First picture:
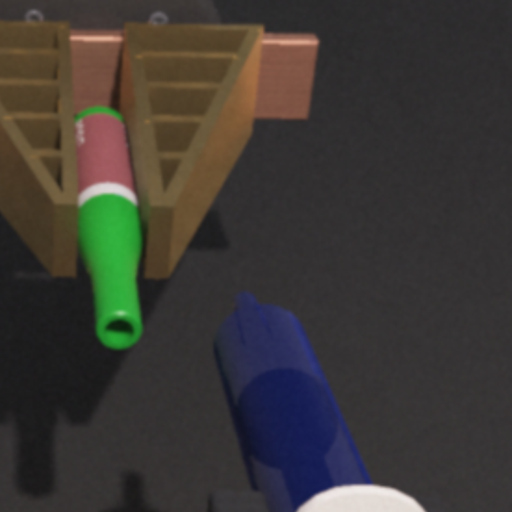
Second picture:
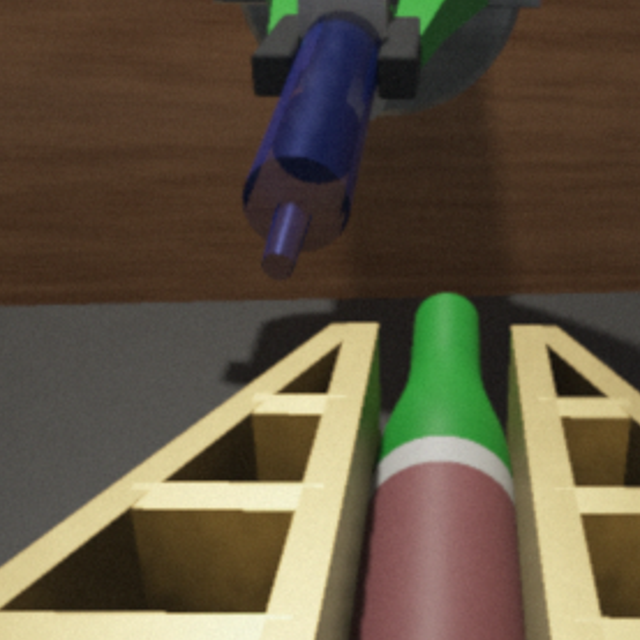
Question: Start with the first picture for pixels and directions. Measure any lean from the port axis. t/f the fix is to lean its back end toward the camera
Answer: false
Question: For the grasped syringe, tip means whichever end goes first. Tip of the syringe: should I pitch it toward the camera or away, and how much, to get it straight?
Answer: Toward, 8°
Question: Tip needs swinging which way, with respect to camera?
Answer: Toward the camera.
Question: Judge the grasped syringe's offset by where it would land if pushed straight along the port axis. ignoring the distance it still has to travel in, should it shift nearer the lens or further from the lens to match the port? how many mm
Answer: further from the lens, 2 mm
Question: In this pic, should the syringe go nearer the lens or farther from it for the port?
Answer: Farther
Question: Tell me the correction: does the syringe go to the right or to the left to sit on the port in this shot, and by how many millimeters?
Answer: To the left, 24 millimeters
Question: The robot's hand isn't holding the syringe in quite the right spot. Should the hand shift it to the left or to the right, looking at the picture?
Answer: It should shift it to the left.
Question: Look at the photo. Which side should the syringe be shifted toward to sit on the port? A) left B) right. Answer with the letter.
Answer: A
